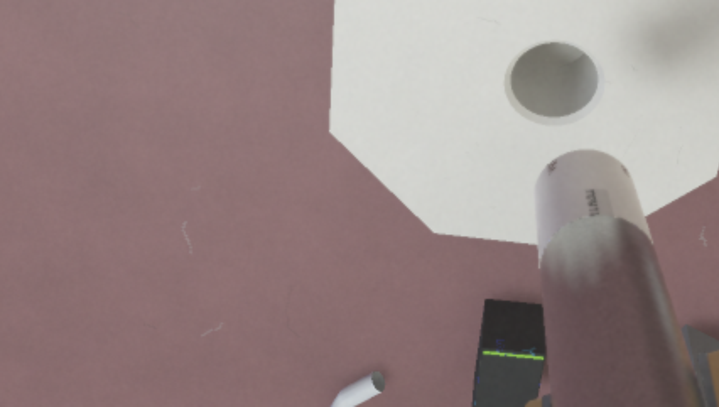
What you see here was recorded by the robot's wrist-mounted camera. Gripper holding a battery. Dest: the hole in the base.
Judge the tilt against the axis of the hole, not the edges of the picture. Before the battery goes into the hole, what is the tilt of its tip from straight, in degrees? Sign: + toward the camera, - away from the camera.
-10°

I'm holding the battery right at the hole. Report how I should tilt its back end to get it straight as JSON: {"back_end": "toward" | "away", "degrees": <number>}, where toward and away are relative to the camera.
{"back_end": "away", "degrees": 10}

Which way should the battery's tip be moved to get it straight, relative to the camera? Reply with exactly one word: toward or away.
toward

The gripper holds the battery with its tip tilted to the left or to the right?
The tip is tilted to the left.

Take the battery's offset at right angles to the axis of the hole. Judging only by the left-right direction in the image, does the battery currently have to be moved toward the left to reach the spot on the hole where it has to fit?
Yes

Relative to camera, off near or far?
Near

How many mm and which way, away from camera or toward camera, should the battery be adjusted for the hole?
1.7 mm away from the camera.

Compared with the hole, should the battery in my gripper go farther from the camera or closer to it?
It should go farther from the camera.
